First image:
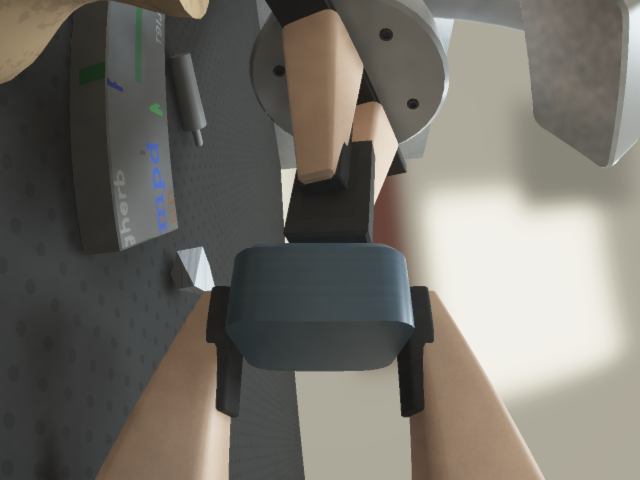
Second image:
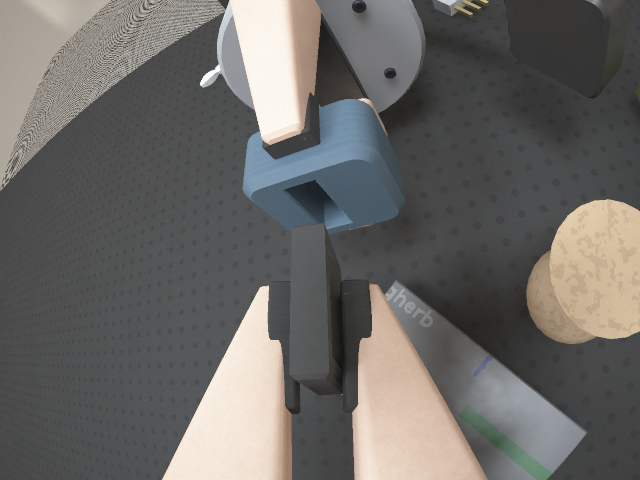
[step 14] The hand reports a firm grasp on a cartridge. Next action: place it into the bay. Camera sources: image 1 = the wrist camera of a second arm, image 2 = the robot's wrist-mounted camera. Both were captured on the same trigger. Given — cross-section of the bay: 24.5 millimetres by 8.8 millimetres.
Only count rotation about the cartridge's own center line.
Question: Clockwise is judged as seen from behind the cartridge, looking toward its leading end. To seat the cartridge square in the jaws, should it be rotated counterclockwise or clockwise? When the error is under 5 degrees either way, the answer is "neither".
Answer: Clockwise
